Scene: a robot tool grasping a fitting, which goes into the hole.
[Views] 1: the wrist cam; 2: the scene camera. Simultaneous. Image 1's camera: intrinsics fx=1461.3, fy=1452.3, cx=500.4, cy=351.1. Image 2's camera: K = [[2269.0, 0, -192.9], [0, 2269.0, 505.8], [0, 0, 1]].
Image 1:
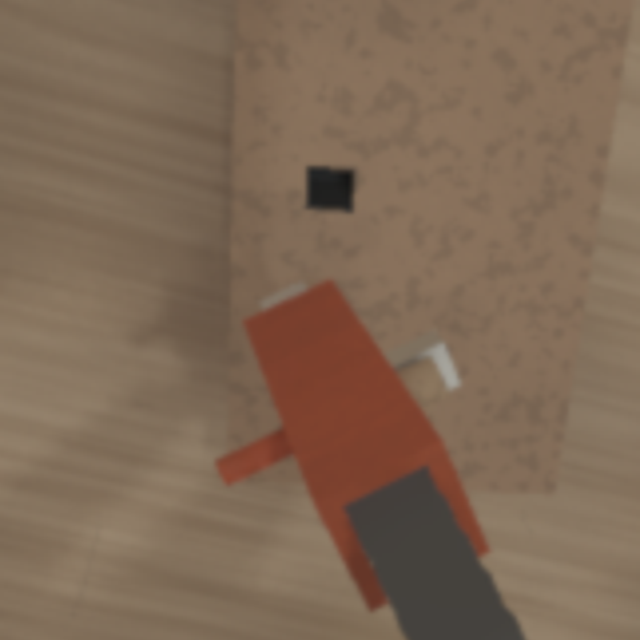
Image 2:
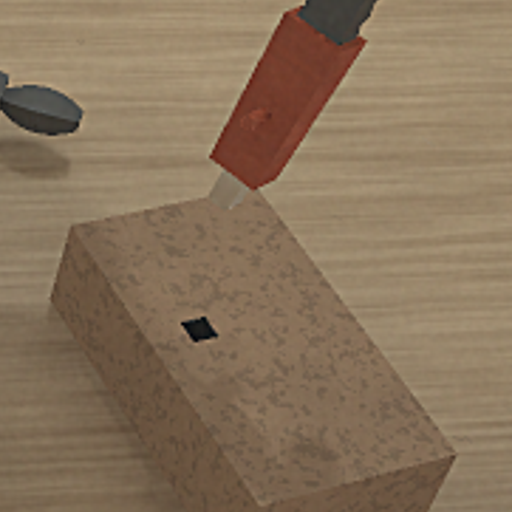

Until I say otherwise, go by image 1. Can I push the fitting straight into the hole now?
Not yet. Swing the fitting's tail end 16° left and 3° farther from the camera, pivoting on its tip. Twist it 24° clockwise, as seen from its tail end. Move the fitting 3.0 mm right and 1.5 mm farther from the camera. Then push it straight in.
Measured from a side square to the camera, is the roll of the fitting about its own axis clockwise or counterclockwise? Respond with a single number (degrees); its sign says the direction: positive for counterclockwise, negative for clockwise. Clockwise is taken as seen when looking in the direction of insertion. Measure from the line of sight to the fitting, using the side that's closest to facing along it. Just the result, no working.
-2
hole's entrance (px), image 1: (330, 189)
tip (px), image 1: (287, 303)
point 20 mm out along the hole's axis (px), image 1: (324, 287)
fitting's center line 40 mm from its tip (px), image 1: (448, 609)
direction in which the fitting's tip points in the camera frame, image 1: [-0.35, -0.47, 0.81]
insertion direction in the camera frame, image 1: [-0.08, -0.51, 0.86]
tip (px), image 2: (221, 204)
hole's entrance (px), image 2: (199, 329)
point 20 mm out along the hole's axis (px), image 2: (232, 237)
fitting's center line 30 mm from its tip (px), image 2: (320, 37)
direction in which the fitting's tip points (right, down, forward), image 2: [-0.35, 0.71, 0.62]
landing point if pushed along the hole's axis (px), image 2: (178, 326)
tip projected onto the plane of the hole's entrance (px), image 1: (300, 171)
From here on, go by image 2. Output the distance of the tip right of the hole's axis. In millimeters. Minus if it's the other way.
-3.2
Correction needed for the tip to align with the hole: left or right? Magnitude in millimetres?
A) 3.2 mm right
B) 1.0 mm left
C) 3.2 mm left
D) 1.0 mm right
A
